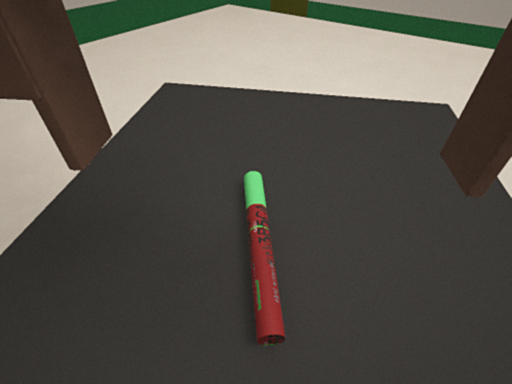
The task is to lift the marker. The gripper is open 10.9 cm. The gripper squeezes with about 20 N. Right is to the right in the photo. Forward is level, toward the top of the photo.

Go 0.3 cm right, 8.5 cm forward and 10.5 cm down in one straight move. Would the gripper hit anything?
No.
